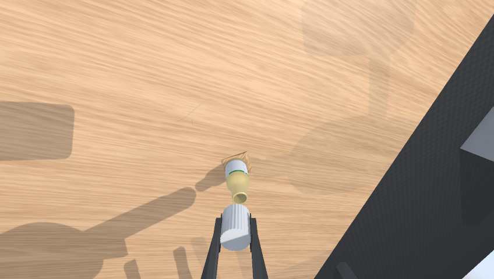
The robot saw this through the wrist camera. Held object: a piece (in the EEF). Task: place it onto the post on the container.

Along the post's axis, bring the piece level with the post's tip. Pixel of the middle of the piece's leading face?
(234, 201)
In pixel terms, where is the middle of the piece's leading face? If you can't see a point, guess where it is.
(236, 214)
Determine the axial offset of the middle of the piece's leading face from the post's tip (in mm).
12
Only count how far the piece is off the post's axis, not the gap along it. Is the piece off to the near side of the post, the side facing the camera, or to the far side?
far
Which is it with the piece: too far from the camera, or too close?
Too far from the camera, 2 mm.
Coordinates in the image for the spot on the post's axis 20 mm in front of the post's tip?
(243, 219)
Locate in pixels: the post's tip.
(240, 198)
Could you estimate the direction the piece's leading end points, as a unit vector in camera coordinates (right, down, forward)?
[-0.03, -0.38, 0.92]
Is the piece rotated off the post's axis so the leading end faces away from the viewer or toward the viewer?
away
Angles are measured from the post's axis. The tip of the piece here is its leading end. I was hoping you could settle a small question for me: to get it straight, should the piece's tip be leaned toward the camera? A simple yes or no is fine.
Yes
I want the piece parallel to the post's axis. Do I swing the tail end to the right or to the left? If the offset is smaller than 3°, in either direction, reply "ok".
right
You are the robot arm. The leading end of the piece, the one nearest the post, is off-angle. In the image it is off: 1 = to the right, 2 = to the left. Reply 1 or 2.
1
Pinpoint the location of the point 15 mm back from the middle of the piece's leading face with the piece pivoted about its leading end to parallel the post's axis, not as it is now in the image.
(238, 232)
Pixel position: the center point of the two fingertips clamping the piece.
(235, 221)
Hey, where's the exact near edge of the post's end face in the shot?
(239, 192)
